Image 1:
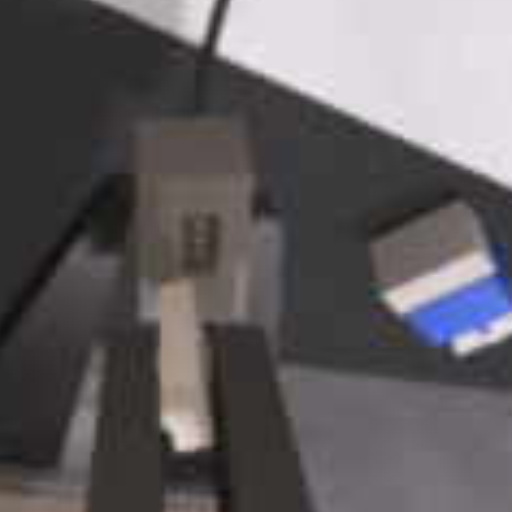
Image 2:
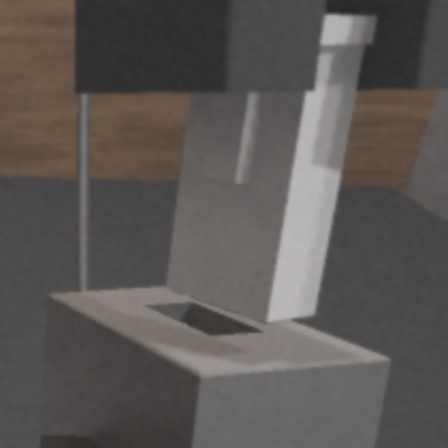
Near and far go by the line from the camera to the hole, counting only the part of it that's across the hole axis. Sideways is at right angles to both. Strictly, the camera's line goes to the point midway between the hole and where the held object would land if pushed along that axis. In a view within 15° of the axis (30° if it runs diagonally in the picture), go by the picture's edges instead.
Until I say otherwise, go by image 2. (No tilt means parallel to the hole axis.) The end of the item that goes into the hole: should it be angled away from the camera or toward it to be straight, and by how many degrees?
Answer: Toward the camera, 2°

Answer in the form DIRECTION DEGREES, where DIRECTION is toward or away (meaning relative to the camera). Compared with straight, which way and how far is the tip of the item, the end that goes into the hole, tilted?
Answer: away 2

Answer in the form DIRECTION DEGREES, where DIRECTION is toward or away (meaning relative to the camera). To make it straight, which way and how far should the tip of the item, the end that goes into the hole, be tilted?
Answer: toward 2

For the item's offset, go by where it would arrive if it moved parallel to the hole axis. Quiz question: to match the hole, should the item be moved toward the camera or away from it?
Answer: Away from it

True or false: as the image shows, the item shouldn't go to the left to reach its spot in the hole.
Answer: False

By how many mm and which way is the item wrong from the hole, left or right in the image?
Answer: 2.9 mm right
